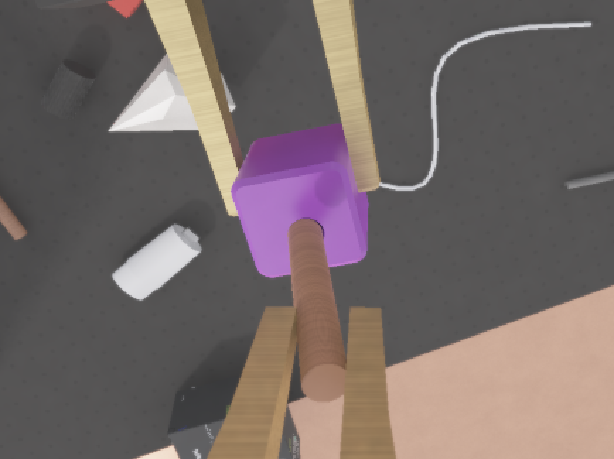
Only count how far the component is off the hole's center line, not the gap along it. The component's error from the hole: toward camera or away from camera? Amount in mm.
Toward camera, 3.7 mm.

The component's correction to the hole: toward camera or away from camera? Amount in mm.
Away from camera, 3.7 mm.

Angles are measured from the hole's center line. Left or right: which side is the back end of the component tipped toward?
Right

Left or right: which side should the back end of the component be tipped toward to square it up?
Left
